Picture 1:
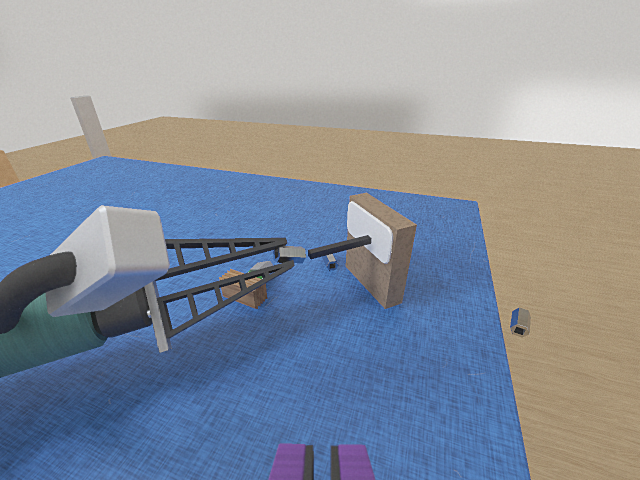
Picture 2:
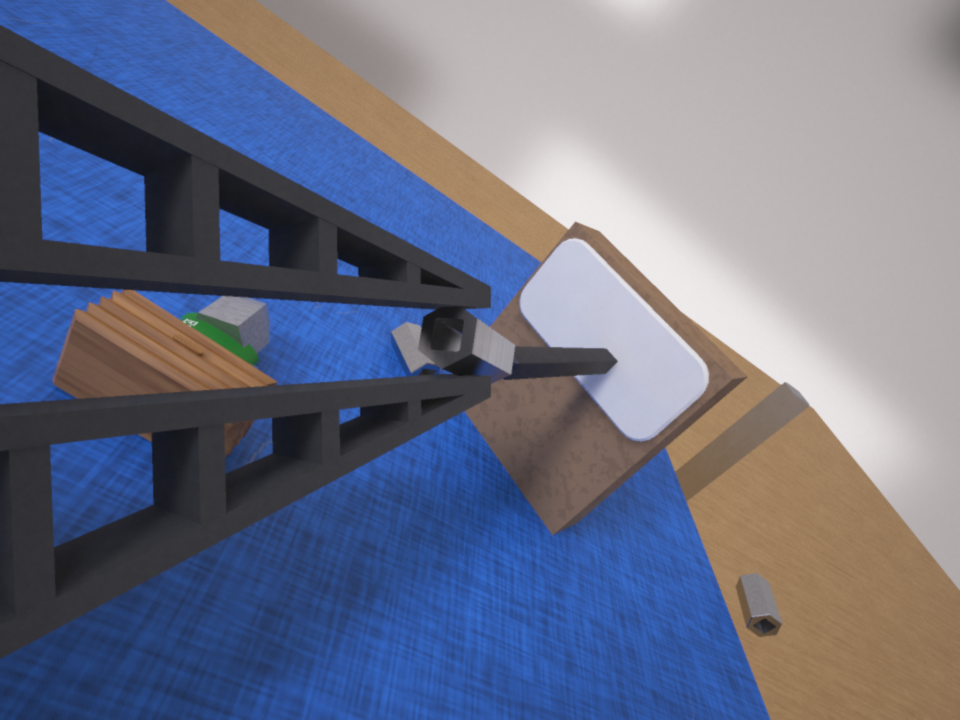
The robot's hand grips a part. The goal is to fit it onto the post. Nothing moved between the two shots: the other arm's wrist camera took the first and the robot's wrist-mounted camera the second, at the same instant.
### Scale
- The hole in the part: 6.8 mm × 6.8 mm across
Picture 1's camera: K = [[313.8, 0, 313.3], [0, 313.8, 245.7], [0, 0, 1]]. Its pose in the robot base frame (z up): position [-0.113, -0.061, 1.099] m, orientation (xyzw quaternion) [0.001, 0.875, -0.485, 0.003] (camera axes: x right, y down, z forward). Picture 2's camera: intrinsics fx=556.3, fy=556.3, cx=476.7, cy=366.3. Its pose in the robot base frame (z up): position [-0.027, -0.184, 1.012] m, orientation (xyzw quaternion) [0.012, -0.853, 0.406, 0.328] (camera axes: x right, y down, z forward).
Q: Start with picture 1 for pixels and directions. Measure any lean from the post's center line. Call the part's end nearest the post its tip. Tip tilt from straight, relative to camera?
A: 12° away from the camera.
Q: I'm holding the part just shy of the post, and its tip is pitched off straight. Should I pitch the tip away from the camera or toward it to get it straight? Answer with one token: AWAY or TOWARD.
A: TOWARD
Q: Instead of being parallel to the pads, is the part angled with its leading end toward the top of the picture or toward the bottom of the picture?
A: Down
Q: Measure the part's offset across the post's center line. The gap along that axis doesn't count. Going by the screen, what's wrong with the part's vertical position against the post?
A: It's high
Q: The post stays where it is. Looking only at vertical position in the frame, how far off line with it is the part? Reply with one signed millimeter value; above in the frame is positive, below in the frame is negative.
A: +1.2 mm
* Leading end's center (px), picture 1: (302, 255)
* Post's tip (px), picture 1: (309, 254)
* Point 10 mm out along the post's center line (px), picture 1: (297, 257)
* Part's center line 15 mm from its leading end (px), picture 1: (285, 254)
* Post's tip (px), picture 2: (503, 363)
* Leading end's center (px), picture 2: (489, 358)
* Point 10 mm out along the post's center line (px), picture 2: (478, 363)
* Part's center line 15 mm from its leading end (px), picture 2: (463, 343)
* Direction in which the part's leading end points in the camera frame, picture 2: [0.39, 0.19, 0.90]
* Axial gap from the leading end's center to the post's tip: 5.7 mm
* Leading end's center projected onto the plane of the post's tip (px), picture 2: (503, 358)
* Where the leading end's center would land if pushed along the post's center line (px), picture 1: (308, 253)
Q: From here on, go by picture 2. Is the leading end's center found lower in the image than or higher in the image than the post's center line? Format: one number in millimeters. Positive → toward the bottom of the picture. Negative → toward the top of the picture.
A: -1.2
